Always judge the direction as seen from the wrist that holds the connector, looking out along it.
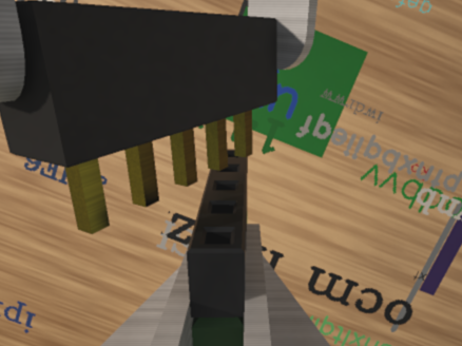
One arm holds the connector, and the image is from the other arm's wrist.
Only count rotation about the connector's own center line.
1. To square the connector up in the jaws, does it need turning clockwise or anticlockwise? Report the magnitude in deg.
clockwise, 9°
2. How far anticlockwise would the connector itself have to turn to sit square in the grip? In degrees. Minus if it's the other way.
-9
